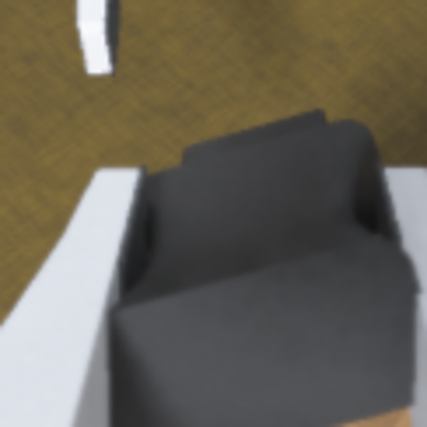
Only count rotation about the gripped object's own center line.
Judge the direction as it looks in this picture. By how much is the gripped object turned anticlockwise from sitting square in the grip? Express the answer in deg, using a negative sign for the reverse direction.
16
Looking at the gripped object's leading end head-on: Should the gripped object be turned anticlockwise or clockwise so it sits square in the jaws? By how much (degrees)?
16 degrees anticlockwise
